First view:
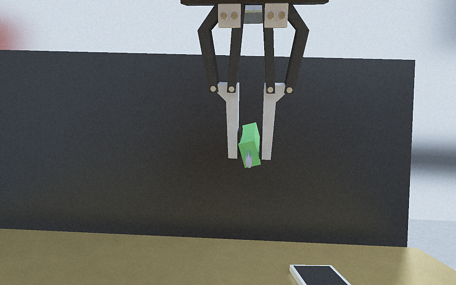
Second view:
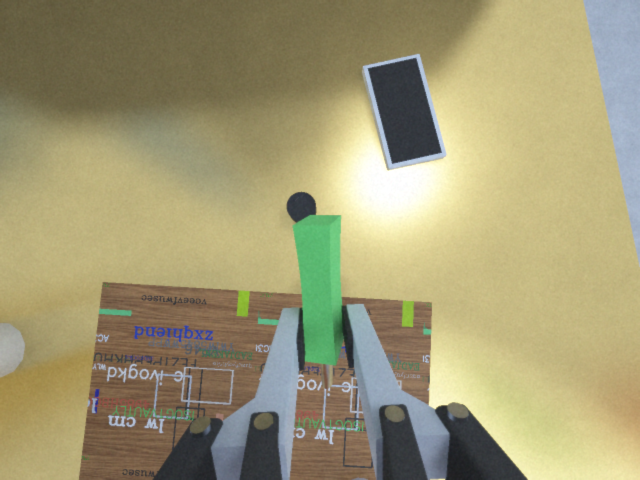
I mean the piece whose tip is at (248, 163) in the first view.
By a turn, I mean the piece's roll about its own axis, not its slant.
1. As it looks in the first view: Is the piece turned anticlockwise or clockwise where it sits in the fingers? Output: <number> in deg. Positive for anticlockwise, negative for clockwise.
15.7

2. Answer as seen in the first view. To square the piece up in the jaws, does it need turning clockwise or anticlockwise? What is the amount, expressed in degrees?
15.7° clockwise
